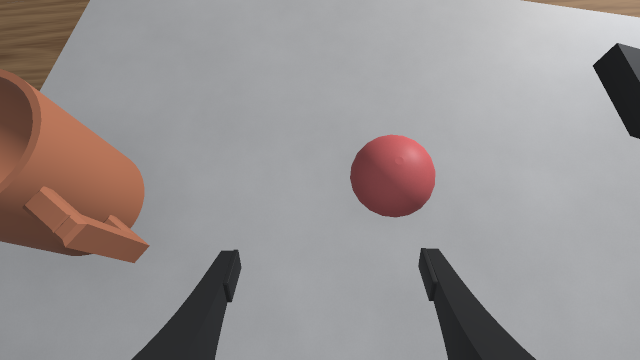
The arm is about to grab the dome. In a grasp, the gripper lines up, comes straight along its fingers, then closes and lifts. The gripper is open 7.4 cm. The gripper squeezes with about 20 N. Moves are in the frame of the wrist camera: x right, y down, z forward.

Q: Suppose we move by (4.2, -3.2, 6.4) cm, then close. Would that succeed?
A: No
